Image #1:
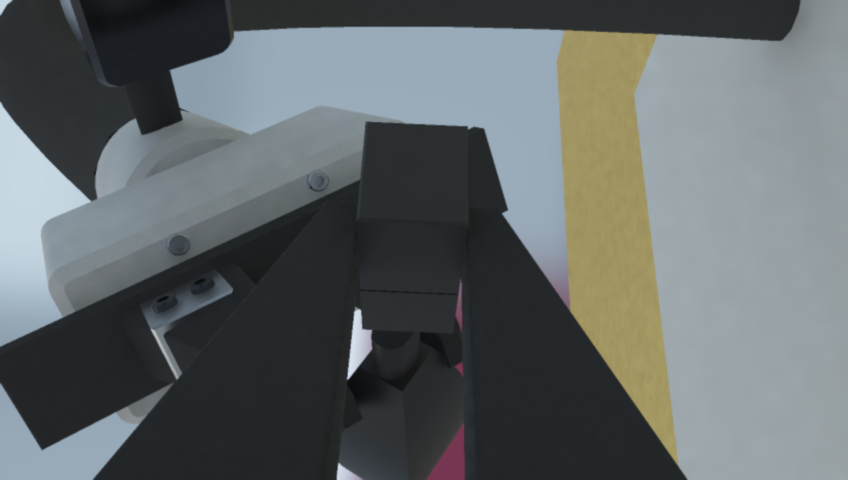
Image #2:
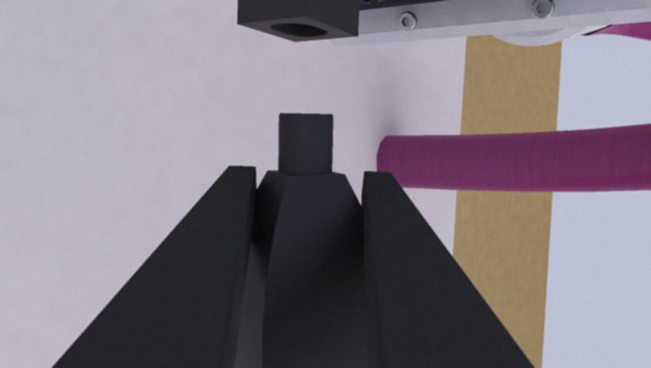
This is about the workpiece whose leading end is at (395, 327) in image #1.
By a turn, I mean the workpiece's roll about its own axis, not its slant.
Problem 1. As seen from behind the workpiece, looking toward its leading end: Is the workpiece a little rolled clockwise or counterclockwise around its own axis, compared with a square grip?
clockwise
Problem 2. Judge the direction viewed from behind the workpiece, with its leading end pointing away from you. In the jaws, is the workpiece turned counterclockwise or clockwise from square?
clockwise
